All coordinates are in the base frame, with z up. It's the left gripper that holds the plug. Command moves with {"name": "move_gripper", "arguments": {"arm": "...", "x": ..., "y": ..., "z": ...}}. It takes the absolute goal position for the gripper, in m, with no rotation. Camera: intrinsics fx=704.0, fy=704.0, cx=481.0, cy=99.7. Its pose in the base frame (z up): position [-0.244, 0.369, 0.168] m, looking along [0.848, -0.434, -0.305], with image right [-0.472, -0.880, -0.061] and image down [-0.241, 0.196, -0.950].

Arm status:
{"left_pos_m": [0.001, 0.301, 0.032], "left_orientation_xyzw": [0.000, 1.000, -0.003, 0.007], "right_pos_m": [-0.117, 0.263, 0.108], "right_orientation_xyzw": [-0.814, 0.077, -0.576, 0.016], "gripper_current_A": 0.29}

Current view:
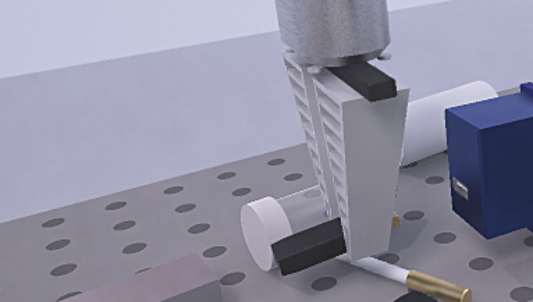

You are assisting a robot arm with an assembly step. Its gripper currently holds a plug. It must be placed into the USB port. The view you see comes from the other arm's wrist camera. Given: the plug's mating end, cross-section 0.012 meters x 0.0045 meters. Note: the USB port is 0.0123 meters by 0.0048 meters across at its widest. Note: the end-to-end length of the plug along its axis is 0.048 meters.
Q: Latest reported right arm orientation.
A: [-0.814, 0.077, -0.576, 0.016]
